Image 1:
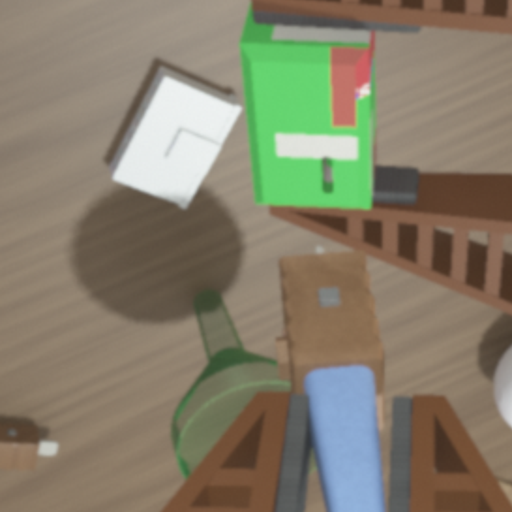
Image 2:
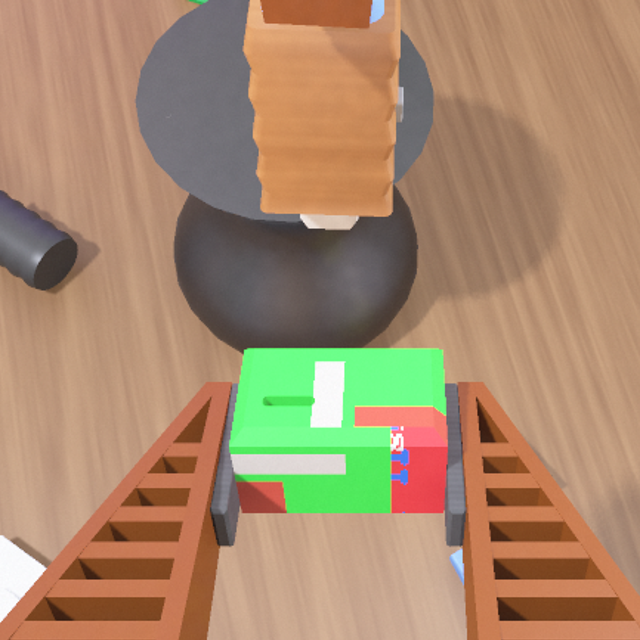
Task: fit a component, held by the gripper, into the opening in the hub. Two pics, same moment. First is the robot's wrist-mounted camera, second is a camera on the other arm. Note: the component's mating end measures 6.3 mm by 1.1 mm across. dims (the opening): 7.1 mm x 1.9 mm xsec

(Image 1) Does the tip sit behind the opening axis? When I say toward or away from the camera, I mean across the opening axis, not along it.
No
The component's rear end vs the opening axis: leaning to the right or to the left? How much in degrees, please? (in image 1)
10 deg right
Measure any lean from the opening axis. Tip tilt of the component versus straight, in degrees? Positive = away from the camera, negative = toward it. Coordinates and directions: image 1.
+4°
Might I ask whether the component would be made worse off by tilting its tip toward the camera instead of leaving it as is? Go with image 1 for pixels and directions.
No
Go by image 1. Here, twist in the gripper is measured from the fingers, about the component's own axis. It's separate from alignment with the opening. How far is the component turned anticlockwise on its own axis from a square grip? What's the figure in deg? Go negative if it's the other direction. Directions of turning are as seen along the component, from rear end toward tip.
0
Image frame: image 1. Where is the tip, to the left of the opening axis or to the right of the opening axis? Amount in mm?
1 mm right
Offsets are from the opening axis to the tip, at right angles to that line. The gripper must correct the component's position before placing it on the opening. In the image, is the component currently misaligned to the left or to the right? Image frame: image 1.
To the right
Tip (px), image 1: (319, 260)
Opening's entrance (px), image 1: (327, 175)
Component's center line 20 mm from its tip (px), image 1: (333, 356)
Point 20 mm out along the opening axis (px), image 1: (314, 256)
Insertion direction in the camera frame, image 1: [0.04, -0.74, 0.67]
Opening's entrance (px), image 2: (288, 401)
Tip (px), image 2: (329, 226)
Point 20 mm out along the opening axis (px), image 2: (274, 282)
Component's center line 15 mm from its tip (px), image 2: (326, 115)
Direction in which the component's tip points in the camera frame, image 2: [-0.04, 0.53, 0.85]
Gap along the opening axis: 29 mm
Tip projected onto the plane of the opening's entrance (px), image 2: (340, 410)
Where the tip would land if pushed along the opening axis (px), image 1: (337, 137)
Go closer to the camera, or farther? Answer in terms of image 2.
Farther.
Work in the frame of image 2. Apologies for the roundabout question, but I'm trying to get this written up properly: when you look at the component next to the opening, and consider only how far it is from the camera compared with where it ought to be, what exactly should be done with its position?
Move it farther from the camera
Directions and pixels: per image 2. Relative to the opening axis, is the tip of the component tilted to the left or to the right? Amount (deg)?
1 deg left
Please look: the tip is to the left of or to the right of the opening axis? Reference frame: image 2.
Right
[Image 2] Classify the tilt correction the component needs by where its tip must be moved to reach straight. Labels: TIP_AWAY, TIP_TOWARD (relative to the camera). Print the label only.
TIP_TOWARD
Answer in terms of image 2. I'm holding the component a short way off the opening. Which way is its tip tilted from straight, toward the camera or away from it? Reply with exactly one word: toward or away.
away
